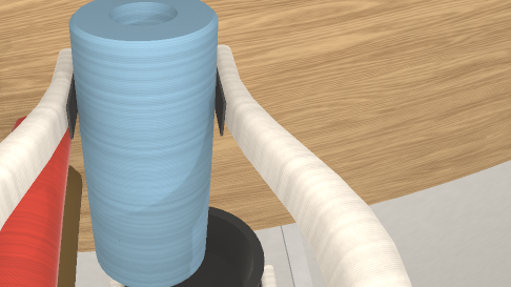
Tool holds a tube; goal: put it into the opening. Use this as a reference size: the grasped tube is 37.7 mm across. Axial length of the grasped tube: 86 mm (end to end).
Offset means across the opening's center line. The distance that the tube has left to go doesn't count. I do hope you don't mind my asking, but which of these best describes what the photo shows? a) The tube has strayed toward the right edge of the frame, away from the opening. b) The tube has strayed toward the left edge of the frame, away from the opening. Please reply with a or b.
b
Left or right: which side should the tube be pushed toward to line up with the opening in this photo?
right
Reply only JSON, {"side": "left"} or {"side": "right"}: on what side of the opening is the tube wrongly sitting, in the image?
{"side": "left"}
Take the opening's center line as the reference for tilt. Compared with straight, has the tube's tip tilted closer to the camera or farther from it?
Closer to the camera.
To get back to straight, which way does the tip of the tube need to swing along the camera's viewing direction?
Away from the camera
